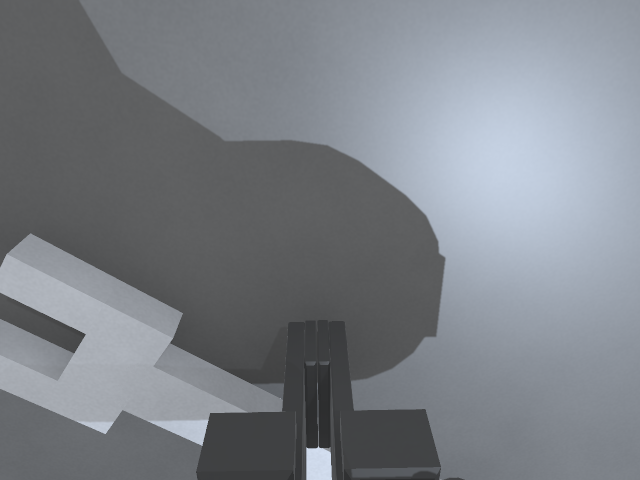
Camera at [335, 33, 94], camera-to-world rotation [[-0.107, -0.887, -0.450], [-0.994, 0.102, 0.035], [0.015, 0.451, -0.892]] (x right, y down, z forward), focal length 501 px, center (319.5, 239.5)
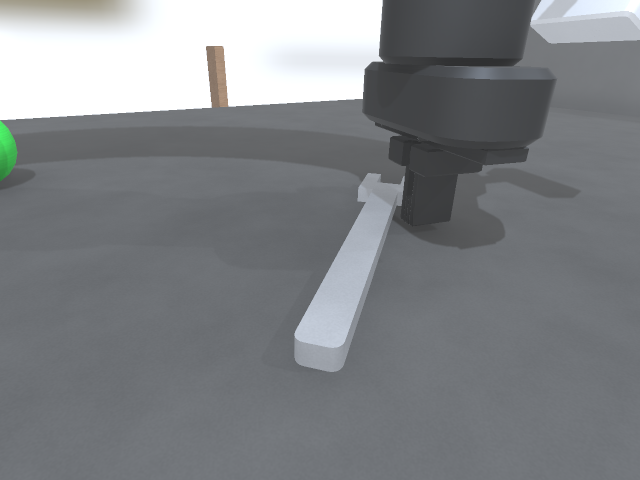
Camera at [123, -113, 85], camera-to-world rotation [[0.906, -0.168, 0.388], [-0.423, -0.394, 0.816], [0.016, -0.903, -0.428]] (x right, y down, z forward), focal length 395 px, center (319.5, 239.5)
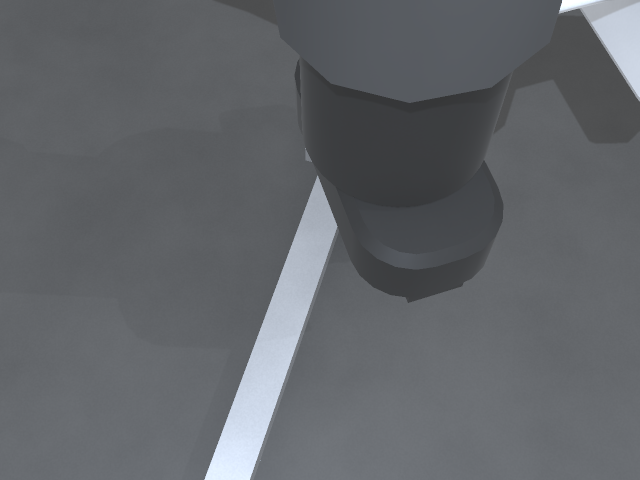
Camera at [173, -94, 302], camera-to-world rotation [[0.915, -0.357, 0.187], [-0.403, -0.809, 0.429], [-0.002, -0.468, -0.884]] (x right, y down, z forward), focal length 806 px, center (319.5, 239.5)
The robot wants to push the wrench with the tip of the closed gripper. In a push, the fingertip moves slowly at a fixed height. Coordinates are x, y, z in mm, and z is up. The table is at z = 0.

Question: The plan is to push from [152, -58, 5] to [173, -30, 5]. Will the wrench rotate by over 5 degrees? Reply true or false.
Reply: false

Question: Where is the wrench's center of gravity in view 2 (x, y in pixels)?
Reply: [371, 226]
